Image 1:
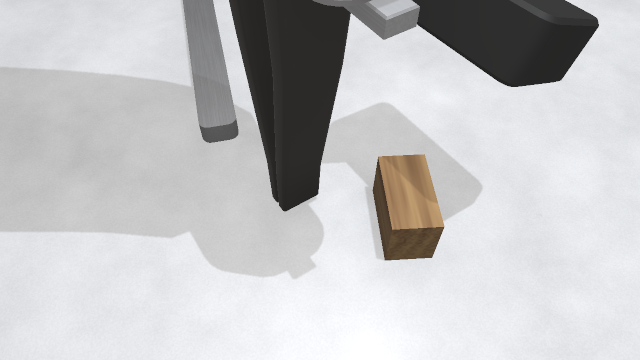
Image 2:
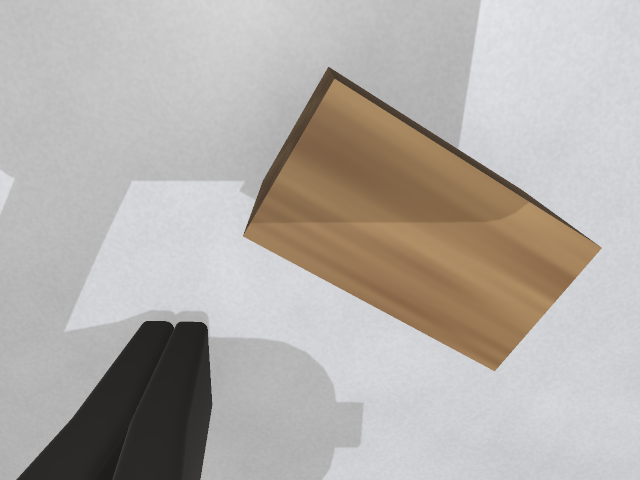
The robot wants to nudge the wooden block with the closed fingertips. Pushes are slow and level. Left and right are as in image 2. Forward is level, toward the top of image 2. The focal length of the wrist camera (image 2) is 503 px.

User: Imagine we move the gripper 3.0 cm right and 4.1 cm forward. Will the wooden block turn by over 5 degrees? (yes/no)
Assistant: yes
